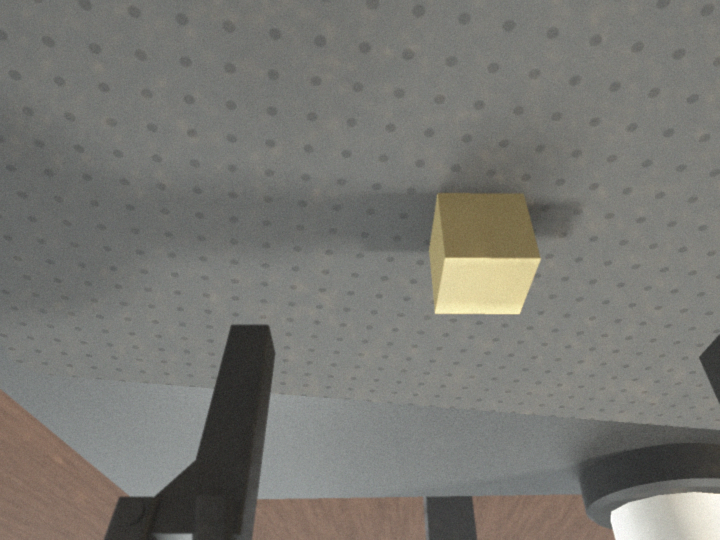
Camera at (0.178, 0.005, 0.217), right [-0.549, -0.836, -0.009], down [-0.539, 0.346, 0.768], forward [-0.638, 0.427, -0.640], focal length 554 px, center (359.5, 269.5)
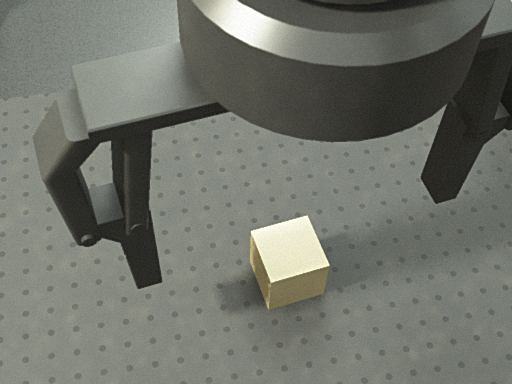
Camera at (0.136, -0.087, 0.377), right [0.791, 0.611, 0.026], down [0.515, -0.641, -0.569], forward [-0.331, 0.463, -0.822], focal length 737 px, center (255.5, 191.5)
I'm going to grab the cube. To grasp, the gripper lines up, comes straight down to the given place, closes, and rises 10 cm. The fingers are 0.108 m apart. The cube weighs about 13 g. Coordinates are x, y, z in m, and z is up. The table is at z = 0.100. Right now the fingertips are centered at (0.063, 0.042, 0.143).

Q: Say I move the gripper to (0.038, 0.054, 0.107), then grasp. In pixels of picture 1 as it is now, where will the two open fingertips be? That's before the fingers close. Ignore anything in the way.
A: (308, 293) and (639, 296)

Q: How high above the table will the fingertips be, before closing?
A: 0.007 m

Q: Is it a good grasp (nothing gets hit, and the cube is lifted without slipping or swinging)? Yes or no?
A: No

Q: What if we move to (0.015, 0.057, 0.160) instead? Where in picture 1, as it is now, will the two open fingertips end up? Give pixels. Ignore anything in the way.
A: (335, 478) and (703, 482)

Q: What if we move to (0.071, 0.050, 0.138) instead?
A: (230, 317) and (663, 320)

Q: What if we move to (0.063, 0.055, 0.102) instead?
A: (255, 238) and (611, 240)

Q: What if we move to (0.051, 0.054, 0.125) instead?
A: (275, 319) and (648, 322)
